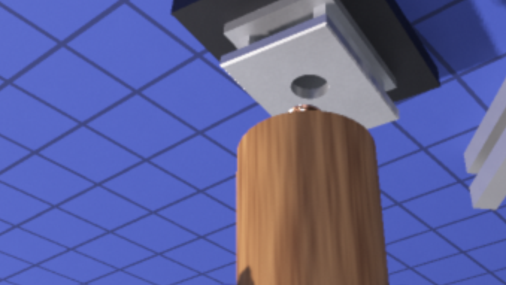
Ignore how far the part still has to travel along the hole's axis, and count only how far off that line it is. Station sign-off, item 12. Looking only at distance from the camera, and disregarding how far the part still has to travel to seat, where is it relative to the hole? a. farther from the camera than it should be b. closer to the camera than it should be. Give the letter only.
b
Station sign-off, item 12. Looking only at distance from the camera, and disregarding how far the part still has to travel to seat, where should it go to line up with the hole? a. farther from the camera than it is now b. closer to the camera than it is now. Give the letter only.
a
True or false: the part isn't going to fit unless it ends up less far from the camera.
False
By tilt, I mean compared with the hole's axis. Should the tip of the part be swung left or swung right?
It should be swung right.
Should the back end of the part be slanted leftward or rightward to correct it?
It should be slanted leftward.
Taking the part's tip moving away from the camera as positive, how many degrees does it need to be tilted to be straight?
-2.2°
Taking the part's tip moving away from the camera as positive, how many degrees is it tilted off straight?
2.2°
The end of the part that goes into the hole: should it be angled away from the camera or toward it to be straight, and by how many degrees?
Toward the camera, 2.2°
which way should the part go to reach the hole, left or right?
right
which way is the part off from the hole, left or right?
left
